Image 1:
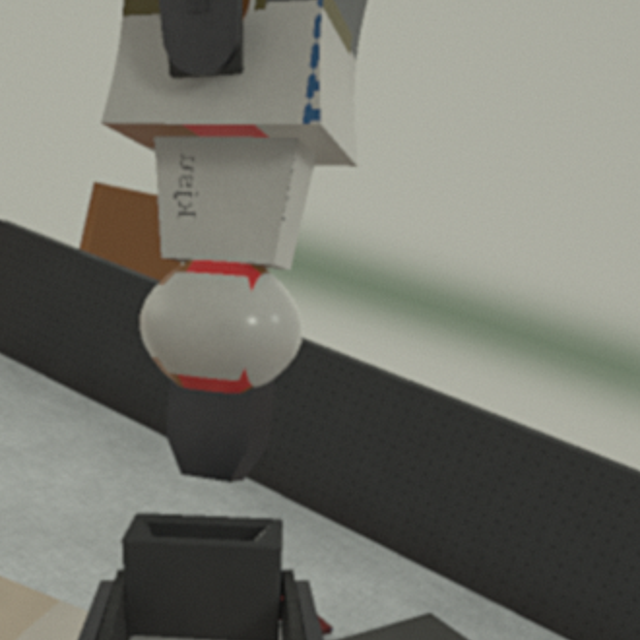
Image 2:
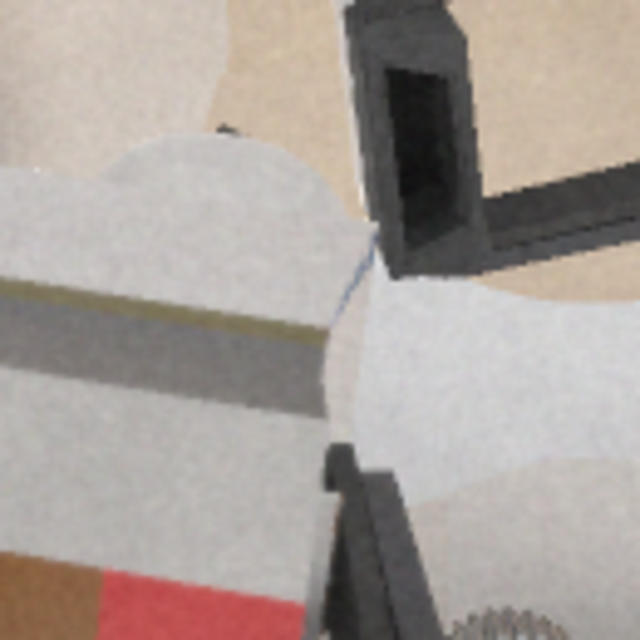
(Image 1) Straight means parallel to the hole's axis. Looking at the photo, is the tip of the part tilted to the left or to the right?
To the left.

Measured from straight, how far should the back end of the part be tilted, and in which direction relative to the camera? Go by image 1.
10°, toward the camera

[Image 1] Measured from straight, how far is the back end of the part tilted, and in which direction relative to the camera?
10°, away from the camera

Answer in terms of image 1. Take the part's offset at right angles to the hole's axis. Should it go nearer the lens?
Yes

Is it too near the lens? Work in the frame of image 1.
No

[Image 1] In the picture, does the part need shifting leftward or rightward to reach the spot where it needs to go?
It needs shifting leftward.

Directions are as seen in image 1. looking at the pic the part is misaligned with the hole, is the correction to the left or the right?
to the left
